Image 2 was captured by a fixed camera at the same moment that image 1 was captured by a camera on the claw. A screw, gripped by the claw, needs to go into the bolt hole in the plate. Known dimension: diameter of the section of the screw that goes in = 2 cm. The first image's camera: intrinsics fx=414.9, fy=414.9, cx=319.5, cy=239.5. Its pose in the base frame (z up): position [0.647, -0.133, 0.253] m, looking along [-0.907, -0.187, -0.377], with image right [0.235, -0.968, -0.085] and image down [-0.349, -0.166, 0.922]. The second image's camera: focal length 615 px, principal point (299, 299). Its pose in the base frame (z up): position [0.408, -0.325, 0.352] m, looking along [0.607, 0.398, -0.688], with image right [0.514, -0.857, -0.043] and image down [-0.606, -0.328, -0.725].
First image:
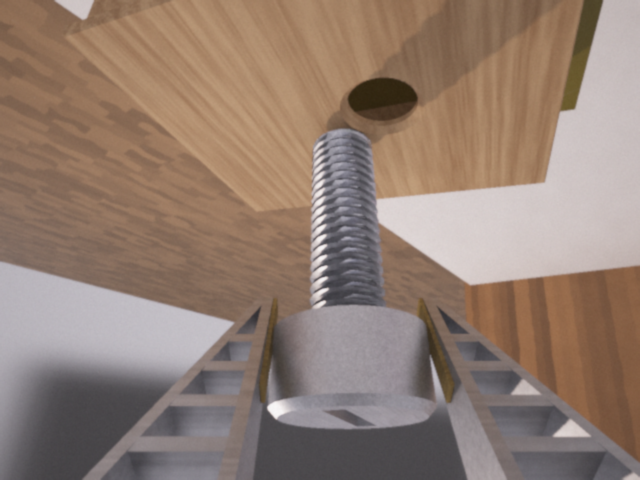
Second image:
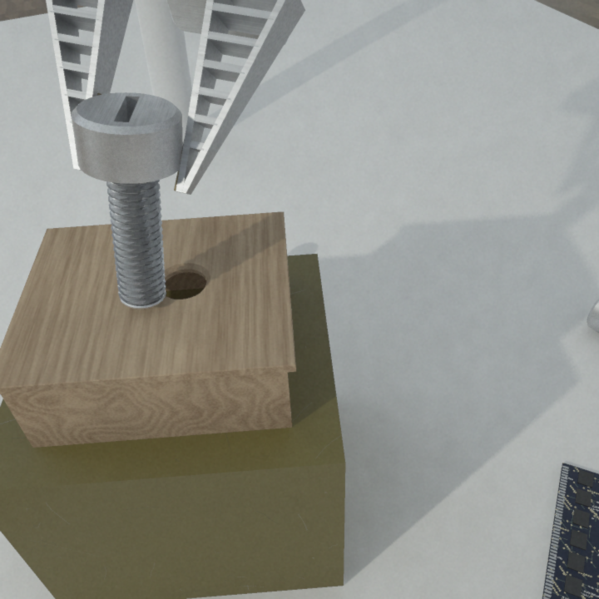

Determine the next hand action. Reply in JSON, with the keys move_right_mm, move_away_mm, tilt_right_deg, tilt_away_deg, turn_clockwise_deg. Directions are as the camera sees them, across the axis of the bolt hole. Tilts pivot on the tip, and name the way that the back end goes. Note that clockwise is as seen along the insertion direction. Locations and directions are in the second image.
{"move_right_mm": 18.5, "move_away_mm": 7.4, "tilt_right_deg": -9, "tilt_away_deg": -4, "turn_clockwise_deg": 0}
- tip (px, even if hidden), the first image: (342, 148)
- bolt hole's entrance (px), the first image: (381, 108)
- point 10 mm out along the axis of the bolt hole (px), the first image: (380, 137)
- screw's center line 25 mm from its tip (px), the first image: (344, 211)
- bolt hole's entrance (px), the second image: (183, 280)
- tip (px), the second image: (142, 296)
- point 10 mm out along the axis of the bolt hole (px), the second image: (179, 263)
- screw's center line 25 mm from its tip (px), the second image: (138, 247)
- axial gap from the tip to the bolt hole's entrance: 3.2 mm
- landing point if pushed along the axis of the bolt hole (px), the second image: (144, 301)
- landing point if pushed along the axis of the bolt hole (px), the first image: (342, 140)
